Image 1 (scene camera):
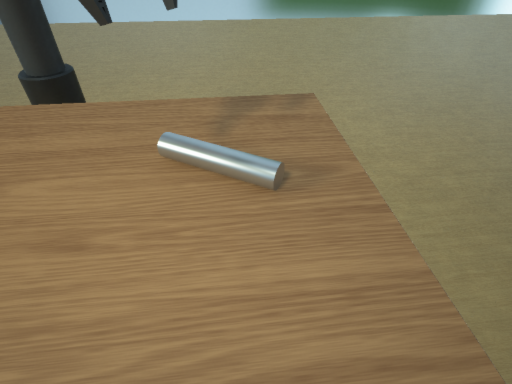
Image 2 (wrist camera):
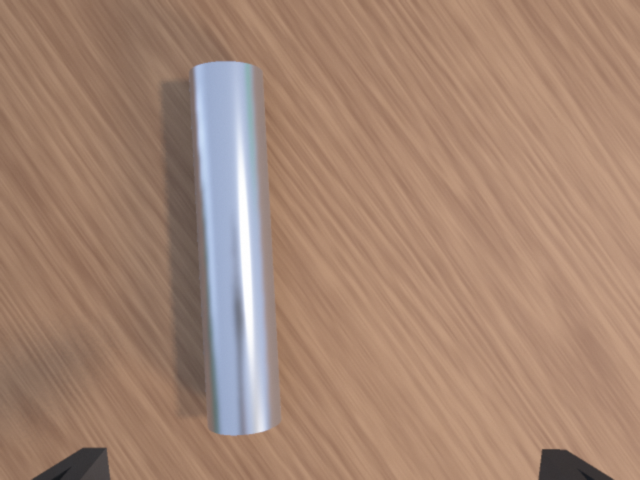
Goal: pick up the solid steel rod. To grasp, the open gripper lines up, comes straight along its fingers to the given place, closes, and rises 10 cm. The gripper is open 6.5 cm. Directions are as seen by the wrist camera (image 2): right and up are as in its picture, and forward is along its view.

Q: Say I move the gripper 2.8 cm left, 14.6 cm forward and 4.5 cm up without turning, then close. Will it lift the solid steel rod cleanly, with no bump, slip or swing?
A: Yes.

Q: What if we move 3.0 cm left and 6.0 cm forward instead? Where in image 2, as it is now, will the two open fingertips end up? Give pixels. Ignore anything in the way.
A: [85, 375] and [332, 375]

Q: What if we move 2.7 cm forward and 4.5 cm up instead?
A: [162, 195] and [484, 195]
